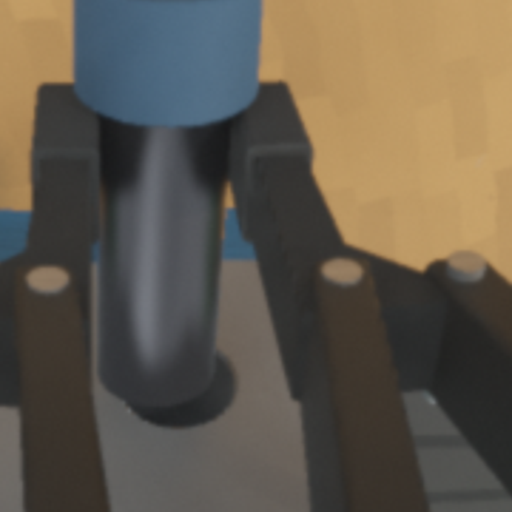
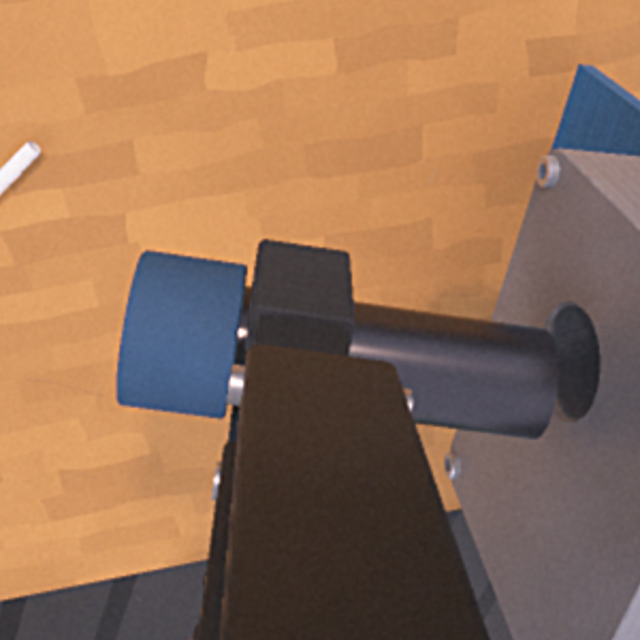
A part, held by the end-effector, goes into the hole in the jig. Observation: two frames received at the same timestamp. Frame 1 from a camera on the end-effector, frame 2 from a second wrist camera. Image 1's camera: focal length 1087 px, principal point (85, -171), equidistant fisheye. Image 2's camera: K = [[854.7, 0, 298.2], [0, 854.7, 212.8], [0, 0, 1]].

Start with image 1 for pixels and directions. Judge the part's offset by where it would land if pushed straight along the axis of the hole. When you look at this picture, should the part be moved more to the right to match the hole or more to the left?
right

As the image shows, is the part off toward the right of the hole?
No

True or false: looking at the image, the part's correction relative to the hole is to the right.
True

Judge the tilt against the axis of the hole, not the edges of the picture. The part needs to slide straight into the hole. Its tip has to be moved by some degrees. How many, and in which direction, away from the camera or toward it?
9 degrees, away from the camera.

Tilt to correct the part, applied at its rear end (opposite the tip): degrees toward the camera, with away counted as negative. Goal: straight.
9°

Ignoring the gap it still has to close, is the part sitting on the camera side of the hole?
Yes

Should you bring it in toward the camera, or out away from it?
Out away from it

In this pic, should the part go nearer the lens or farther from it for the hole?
Farther
